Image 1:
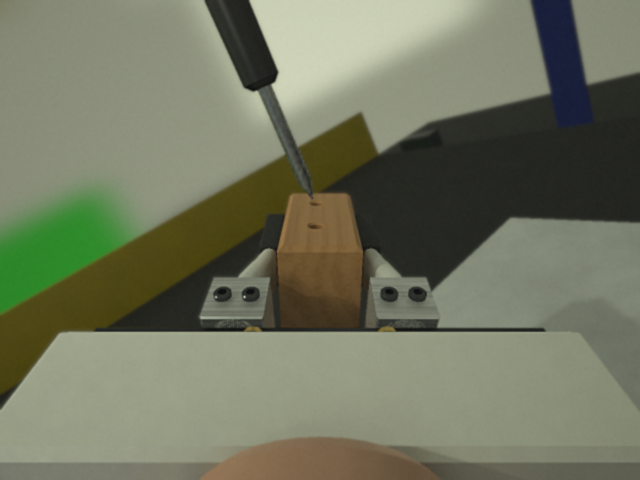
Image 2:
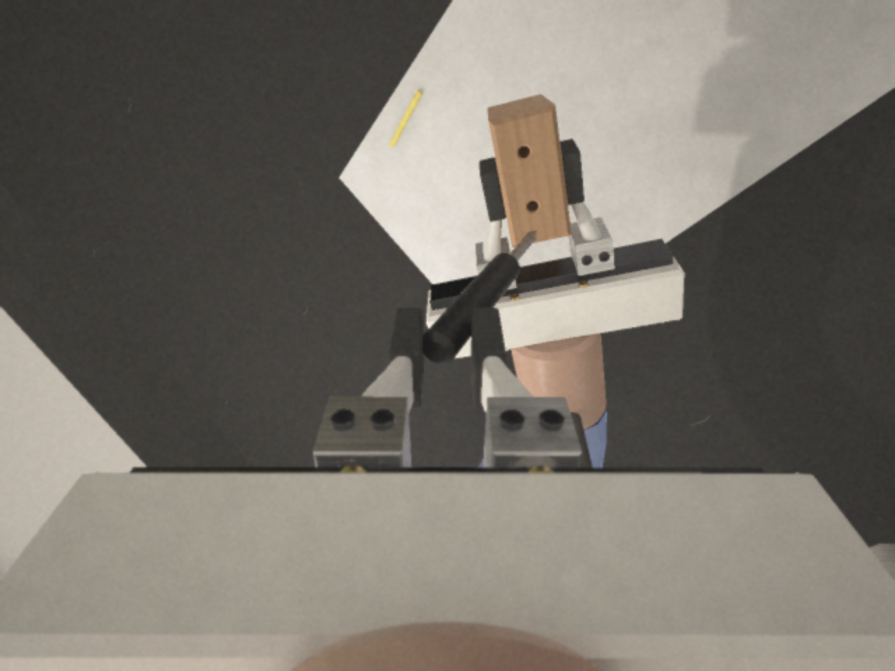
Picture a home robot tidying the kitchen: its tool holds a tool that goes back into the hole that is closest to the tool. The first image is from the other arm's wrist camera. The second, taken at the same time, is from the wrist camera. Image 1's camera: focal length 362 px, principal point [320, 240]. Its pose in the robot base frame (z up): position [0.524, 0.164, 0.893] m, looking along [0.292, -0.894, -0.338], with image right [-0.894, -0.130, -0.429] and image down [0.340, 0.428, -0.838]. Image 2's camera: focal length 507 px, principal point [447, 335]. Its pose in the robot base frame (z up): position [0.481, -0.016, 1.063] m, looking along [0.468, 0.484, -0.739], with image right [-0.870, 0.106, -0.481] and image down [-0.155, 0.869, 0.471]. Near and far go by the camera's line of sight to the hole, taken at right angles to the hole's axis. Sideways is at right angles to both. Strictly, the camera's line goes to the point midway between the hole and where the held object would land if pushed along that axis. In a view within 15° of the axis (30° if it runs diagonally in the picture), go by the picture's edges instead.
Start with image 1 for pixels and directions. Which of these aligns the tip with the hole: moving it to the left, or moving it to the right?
right
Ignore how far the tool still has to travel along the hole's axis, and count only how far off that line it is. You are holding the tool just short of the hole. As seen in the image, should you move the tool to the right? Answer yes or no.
Yes
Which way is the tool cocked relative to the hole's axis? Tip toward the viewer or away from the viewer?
toward
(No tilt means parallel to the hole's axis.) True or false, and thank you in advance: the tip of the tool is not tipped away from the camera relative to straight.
True
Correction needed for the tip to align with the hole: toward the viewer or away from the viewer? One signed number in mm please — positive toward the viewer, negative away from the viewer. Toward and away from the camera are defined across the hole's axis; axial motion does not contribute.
-7
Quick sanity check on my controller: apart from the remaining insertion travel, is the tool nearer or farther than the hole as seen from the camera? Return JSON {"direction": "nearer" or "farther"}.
{"direction": "nearer"}
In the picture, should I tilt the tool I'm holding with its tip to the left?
Yes
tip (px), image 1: [312, 198]
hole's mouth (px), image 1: [315, 225]
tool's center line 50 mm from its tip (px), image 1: [242, 36]
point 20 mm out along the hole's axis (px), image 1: [315, 170]
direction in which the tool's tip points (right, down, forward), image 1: [0.38, 0.85, 0.38]
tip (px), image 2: [535, 230]
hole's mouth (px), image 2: [533, 206]
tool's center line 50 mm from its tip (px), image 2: [494, 280]
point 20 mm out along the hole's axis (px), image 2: [537, 220]
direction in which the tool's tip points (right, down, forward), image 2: [0.42, -0.50, 0.75]
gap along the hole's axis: 12 mm
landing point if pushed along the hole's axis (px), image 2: [533, 222]
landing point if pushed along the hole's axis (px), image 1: [312, 233]
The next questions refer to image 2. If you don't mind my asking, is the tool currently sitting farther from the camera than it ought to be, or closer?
farther
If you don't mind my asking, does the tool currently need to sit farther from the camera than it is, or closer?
closer
